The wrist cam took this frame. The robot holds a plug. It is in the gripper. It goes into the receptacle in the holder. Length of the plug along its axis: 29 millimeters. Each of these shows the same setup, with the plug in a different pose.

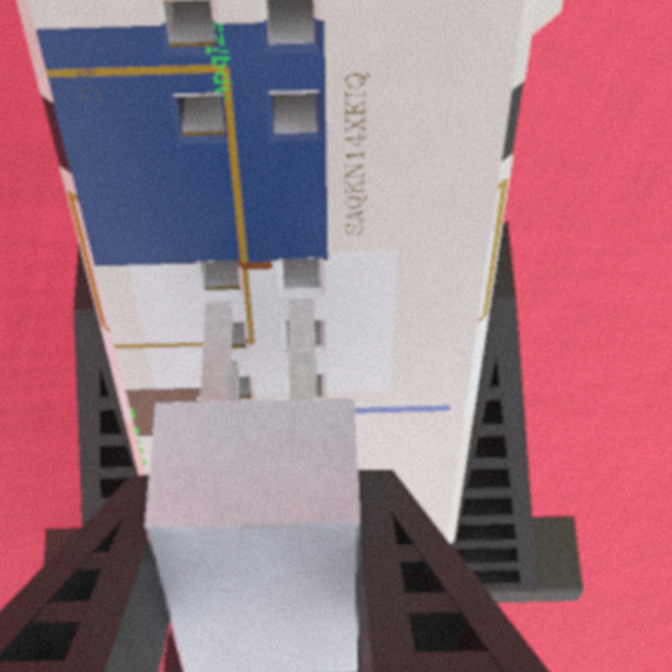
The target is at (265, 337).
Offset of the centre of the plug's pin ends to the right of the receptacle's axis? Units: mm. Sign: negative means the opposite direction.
0.0
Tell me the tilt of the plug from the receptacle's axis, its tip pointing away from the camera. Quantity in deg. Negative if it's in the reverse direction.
0
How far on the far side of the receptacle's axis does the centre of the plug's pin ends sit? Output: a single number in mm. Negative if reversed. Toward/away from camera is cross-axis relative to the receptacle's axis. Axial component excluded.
0.0
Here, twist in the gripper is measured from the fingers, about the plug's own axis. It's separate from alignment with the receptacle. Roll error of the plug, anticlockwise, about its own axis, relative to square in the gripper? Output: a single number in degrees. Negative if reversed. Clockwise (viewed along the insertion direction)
0

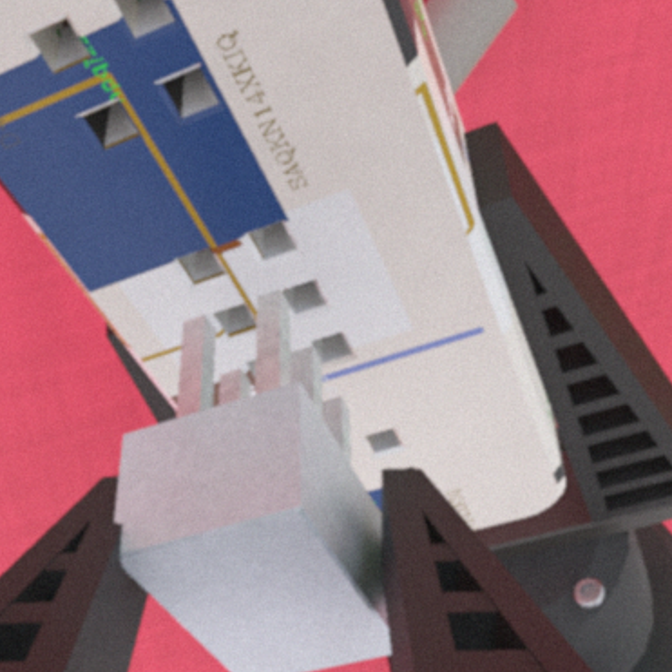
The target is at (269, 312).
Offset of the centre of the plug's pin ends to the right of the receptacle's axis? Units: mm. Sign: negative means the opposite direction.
0.1
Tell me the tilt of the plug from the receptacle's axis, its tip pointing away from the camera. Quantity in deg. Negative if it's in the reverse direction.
0
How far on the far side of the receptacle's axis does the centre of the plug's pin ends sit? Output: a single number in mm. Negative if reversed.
0.1
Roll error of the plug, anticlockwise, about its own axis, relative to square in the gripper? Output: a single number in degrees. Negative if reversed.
21

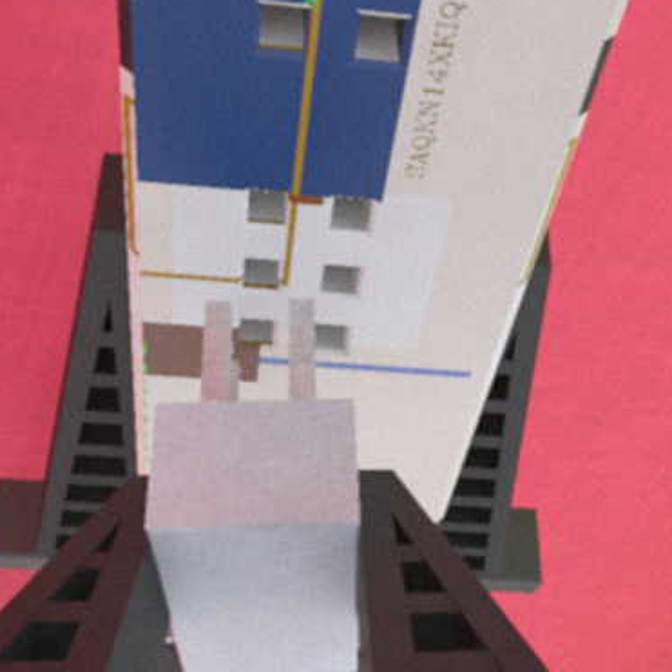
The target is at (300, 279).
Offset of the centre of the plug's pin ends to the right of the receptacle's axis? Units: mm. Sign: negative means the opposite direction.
-3.6
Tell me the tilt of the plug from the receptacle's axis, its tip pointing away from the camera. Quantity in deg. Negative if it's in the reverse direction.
0
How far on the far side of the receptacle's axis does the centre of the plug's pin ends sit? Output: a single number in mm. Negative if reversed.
6.3
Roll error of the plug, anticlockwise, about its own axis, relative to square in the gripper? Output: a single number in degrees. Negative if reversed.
0

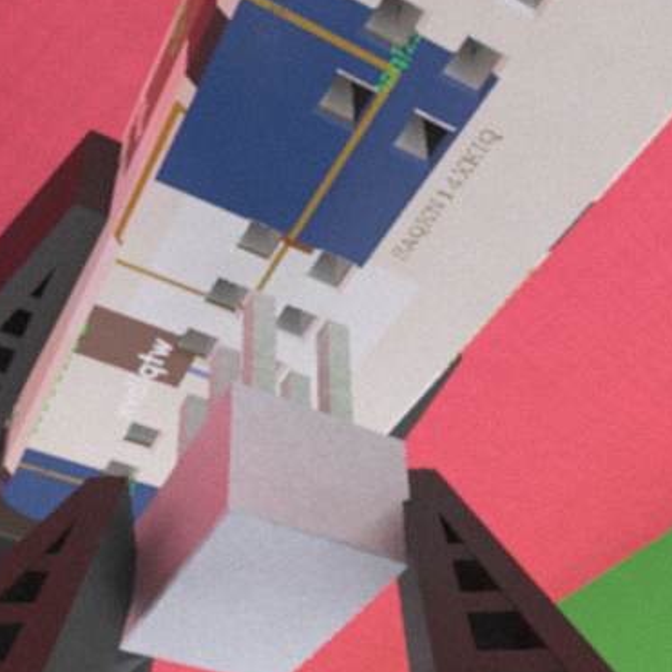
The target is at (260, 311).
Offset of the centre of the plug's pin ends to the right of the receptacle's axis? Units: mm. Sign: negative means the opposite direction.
0.1
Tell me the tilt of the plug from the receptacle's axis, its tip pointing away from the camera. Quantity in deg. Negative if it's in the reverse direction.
0
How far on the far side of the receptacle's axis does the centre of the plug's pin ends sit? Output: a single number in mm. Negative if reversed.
-0.2
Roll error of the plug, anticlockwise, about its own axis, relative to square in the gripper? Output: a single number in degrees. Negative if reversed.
-30

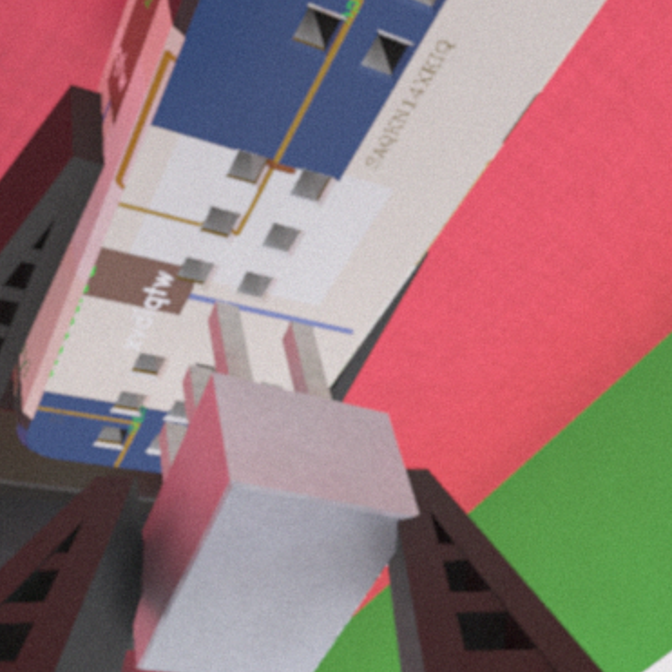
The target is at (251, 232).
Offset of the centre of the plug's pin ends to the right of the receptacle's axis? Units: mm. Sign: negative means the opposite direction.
-5.3
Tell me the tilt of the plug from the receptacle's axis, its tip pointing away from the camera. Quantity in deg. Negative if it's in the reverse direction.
11
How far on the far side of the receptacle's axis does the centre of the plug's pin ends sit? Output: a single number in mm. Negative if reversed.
-3.7
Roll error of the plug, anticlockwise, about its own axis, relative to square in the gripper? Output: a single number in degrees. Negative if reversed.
-25

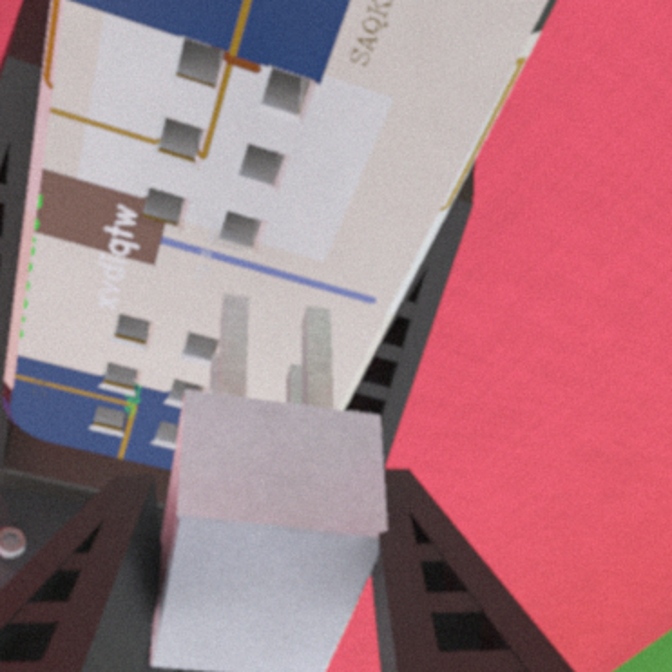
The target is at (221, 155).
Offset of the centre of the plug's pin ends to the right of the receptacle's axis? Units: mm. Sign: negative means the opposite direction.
6.2
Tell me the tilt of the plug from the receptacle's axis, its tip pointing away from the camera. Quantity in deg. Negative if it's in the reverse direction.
-1
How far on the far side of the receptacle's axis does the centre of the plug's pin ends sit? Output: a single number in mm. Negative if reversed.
15.9
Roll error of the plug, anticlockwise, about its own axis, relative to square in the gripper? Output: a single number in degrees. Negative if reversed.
-13

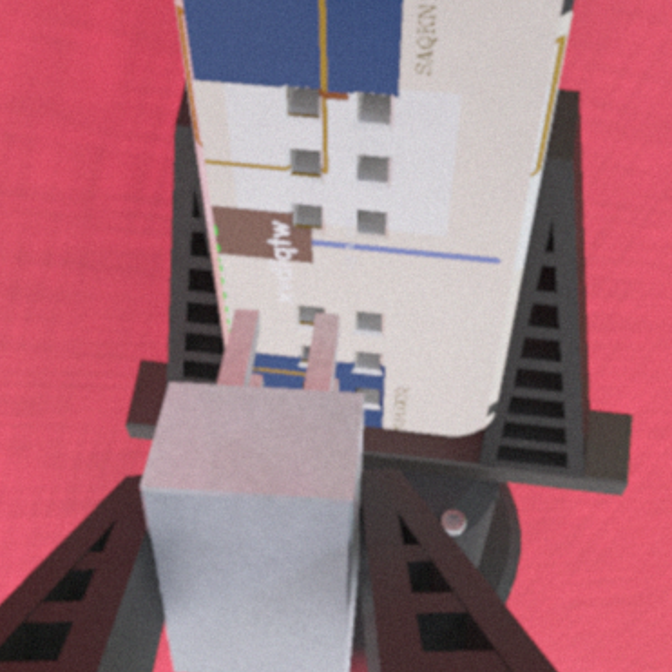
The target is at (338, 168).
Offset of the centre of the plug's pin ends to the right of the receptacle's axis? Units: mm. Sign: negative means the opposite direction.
-0.1
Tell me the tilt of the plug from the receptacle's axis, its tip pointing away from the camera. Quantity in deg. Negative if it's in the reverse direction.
12
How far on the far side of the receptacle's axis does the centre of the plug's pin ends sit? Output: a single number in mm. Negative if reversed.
1.9
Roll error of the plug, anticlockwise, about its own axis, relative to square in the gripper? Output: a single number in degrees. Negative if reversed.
-1

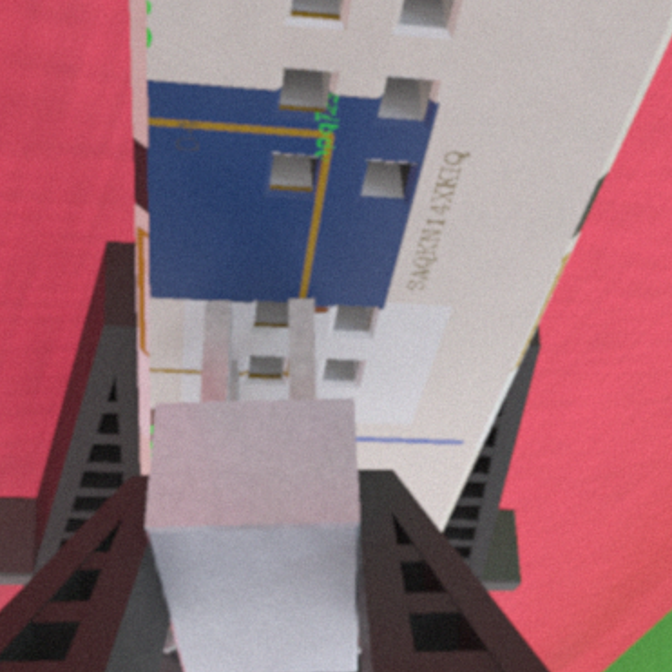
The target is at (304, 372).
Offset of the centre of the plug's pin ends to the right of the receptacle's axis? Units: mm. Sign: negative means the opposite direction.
-4.0
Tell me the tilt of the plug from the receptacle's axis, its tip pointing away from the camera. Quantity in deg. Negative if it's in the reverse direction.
5
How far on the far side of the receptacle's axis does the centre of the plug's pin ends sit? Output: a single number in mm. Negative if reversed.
-2.4
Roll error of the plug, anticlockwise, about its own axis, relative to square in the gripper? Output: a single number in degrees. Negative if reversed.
0
